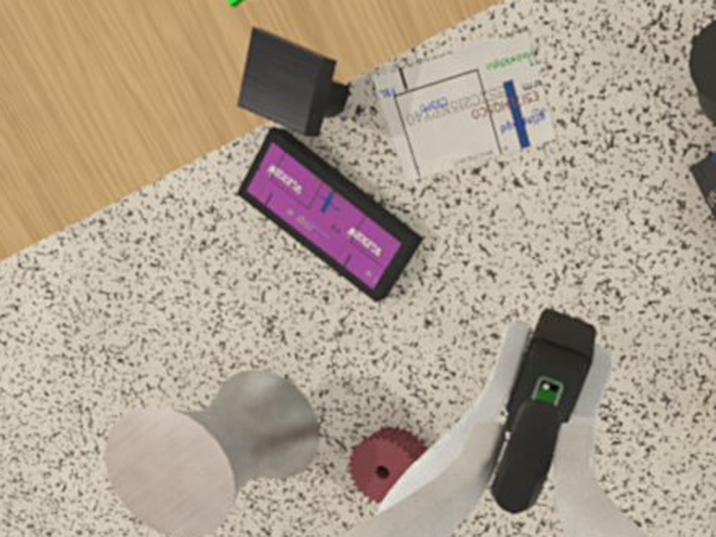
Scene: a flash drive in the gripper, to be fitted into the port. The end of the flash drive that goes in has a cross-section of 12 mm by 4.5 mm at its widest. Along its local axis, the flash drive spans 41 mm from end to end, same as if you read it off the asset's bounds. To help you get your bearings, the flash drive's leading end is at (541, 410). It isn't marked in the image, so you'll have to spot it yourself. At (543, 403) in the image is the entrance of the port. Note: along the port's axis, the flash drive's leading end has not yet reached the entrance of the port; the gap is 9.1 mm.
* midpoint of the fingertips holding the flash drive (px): (533, 431)
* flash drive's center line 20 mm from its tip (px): (530, 444)
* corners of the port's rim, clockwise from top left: (542, 379), (560, 385), (544, 426), (526, 420)
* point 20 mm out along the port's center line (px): (534, 435)
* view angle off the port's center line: 23 degrees
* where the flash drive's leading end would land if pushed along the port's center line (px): (545, 396)

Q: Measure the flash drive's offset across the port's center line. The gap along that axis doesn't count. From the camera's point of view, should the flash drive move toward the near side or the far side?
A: Toward the far side.

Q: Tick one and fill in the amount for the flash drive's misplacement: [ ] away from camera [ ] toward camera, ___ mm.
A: Toward camera, 2 mm

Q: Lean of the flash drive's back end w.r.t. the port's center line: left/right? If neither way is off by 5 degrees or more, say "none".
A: none

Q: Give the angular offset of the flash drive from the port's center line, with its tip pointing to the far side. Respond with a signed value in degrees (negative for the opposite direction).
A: 0

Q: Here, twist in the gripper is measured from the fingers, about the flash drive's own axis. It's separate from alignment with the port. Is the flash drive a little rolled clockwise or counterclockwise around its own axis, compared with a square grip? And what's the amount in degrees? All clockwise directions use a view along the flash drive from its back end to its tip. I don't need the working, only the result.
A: 21 degrees clockwise
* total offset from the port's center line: 0.2 cm
